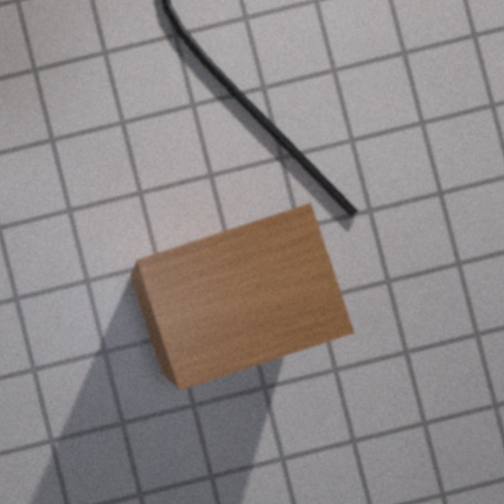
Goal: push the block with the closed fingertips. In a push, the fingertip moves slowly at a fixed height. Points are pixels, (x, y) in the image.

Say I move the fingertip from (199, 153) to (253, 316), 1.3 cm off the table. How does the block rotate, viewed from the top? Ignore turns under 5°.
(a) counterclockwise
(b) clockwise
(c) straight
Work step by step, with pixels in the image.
In the image, it goes mostly down.
The center of mass is at (225, 300). Projected to the push's height, it's at (216, 302).
The push's line passes right of the center of mass.
Pushing down, right of the center of mass, turns it clockwise.
Answer: b
